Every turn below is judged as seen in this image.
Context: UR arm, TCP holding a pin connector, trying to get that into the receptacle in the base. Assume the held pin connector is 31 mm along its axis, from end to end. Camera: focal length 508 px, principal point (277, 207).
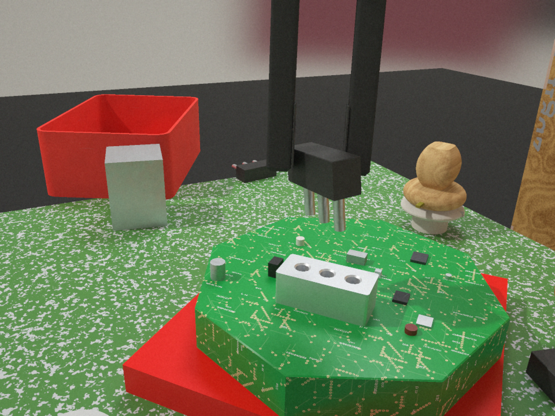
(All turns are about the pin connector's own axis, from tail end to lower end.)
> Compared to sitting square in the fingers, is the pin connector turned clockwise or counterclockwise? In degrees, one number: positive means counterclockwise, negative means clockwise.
31
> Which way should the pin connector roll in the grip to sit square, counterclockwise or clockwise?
Clockwise
